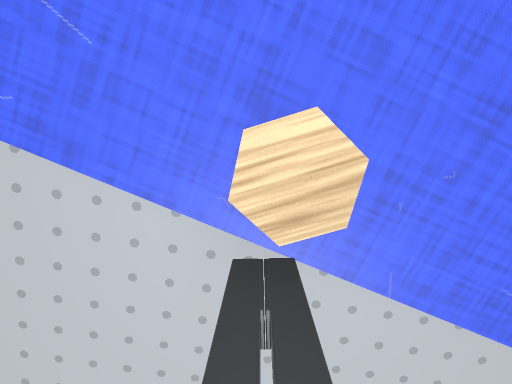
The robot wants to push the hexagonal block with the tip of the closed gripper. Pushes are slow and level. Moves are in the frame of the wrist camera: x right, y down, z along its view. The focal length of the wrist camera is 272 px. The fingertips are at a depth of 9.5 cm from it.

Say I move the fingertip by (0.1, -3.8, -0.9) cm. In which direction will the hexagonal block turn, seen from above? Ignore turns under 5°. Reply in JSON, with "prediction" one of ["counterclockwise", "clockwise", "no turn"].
{"prediction": "clockwise"}

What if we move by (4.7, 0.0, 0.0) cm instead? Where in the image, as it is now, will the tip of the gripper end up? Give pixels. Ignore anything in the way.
(398, 275)

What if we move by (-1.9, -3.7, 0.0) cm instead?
(210, 170)
